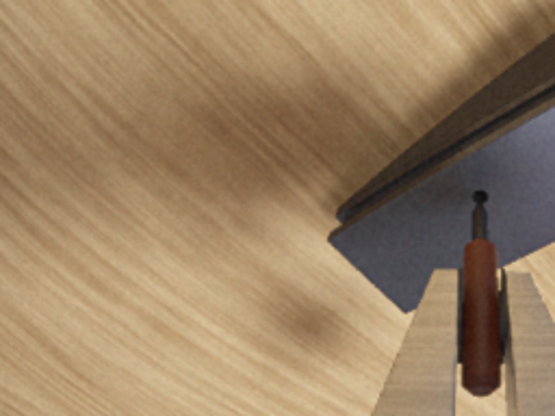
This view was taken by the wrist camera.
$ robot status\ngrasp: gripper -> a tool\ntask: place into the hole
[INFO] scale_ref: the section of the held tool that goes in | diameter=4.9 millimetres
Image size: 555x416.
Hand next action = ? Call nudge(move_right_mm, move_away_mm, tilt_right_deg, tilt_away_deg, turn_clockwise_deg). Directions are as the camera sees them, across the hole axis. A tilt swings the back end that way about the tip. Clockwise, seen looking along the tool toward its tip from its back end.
nudge(0.3, 0.8, 1, -6, 0)
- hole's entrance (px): (480, 196)
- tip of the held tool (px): (479, 199)
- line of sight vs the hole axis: 34°
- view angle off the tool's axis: 40°
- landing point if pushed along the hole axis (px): (479, 194)
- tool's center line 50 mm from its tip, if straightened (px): (482, 319)
